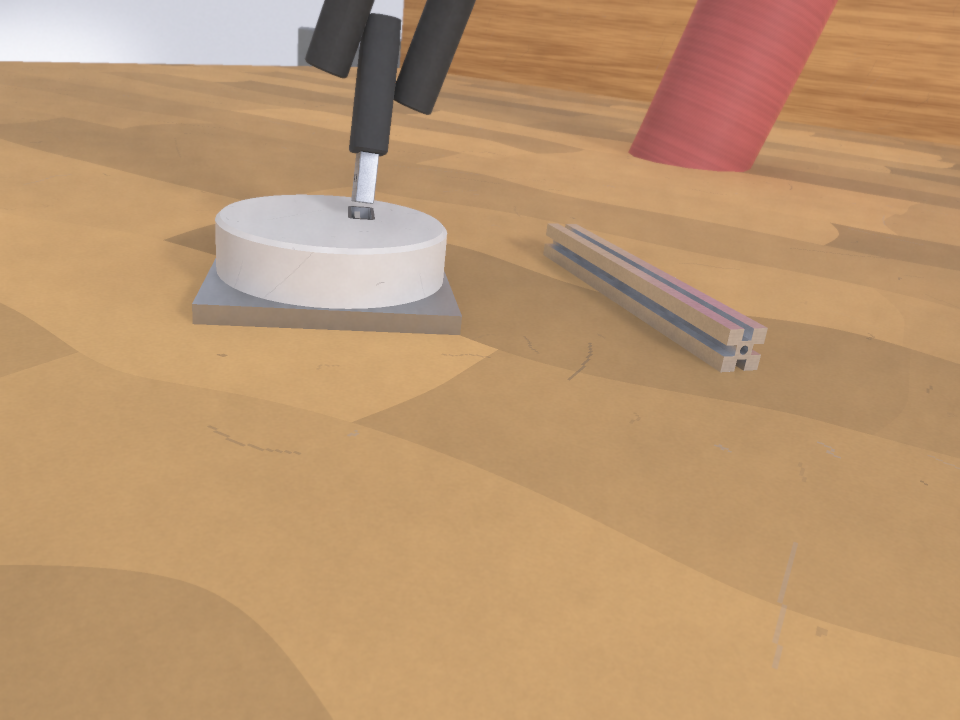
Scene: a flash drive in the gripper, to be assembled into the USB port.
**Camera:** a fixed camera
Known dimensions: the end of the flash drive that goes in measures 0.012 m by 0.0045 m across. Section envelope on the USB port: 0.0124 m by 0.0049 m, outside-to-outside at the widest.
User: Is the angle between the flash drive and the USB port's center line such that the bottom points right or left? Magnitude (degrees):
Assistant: Left, 3 deg
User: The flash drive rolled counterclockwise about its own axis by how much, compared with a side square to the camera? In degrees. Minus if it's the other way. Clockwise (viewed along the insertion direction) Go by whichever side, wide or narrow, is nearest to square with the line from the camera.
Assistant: 5
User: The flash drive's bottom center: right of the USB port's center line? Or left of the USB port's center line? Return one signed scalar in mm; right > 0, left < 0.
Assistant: 0
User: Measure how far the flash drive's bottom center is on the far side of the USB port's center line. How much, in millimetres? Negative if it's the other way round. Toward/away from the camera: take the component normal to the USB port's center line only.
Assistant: -3
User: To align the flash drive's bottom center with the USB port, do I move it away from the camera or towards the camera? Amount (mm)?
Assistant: Away, 3 mm
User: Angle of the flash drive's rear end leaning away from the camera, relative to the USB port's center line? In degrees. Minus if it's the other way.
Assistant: 12
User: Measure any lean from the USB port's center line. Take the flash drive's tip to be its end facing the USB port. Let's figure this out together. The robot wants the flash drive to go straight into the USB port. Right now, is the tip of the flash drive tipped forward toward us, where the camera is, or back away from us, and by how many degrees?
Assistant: Forward toward us, 12 degrees.
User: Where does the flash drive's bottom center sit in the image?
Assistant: (362, 202)
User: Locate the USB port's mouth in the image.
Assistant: (361, 212)
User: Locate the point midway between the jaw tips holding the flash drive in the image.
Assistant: (368, 88)
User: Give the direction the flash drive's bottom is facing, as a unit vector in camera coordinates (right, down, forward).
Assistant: [-0.13, 0.98, 0.17]
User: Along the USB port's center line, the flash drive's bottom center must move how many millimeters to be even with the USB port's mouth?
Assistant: 3 mm
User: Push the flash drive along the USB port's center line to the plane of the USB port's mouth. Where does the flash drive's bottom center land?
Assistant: (361, 215)
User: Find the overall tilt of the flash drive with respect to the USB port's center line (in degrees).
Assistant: 13 deg
